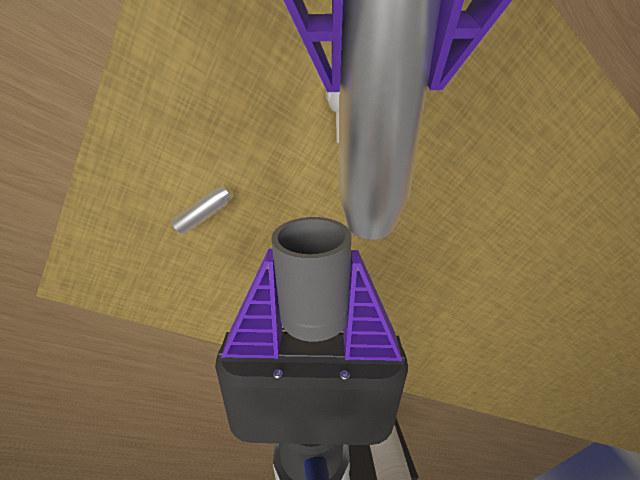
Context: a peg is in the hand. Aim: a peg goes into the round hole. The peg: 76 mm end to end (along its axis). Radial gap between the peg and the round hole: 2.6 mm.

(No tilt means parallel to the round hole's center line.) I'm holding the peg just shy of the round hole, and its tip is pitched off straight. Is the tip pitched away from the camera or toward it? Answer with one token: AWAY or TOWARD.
AWAY

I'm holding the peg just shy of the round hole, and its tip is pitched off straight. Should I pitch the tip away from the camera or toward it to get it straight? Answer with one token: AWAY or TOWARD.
TOWARD

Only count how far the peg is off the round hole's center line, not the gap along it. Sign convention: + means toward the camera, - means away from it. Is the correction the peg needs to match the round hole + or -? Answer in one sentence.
The correction is -.

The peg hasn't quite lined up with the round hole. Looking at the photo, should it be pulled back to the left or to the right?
It should be pulled back to the left.

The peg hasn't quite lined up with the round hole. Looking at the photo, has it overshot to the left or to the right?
It has overshot to the right.
